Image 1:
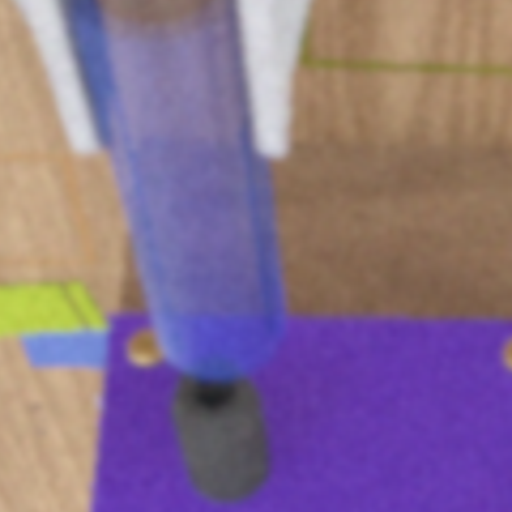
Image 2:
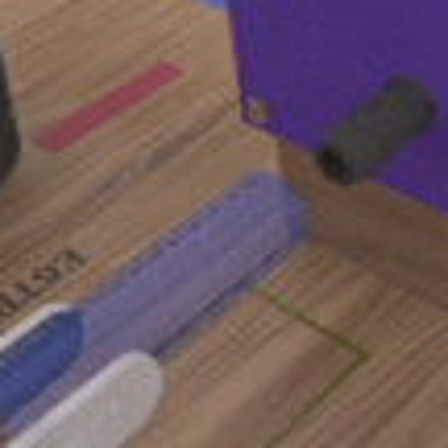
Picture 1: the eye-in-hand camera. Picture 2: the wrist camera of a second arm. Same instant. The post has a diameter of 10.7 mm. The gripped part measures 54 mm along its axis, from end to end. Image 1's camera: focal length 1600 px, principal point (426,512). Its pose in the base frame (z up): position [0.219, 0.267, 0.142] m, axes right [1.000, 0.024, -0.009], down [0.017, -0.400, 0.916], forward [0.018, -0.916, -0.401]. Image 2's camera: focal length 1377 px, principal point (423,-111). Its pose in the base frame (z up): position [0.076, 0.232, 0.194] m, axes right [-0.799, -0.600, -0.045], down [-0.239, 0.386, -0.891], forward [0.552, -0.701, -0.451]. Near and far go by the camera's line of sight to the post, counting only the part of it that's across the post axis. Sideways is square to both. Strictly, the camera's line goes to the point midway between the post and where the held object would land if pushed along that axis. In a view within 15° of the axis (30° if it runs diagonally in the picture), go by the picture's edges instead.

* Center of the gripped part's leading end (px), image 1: (221,324)
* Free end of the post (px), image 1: (213,388)
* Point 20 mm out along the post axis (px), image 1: (193,297)
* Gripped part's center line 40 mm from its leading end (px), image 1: (177,85)
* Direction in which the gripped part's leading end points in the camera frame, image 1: [-0.02, 0.40, 0.92]
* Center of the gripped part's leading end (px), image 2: (275,208)
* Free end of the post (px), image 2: (333,164)
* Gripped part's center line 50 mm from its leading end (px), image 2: (13,419)
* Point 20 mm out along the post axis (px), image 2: (247,234)
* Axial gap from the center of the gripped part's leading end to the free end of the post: 11.8 mm
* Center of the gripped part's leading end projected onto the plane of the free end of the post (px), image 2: (325,168)
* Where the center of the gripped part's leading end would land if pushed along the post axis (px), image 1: (231,376)
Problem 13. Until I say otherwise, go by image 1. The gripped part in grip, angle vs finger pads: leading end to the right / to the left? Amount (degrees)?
0.0 deg
